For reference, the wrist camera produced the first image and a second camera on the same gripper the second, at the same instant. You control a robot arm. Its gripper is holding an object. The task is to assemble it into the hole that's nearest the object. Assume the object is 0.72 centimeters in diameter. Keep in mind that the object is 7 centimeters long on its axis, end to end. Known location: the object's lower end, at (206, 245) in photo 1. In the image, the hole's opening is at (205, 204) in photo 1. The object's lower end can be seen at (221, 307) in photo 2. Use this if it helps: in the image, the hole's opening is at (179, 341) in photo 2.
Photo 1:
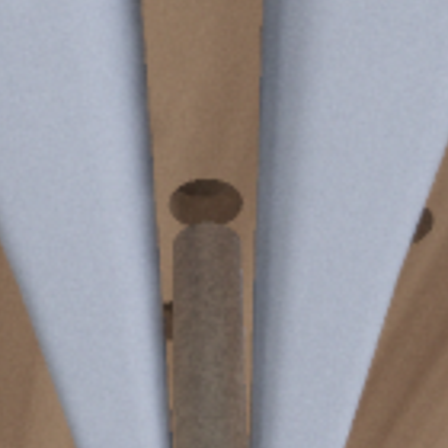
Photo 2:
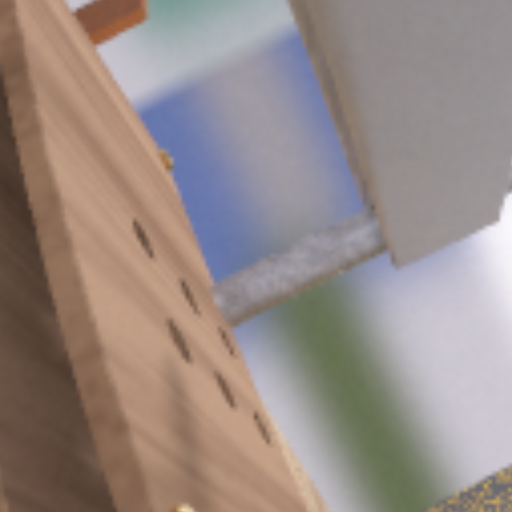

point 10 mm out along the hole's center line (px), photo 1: (207, 282)
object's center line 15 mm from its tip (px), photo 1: (209, 372)
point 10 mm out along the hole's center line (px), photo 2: (235, 312)
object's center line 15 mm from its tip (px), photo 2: (309, 262)
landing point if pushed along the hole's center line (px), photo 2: (169, 333)
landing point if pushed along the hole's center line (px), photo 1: (205, 174)
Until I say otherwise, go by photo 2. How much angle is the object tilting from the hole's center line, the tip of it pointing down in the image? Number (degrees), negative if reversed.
0.0
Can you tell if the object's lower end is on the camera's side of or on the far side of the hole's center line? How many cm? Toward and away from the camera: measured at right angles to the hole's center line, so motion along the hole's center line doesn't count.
0.44 cm to the camera's side
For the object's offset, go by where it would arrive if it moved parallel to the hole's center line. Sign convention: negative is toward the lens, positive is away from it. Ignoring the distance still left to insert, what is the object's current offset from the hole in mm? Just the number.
-4.4
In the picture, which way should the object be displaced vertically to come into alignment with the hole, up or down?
Down
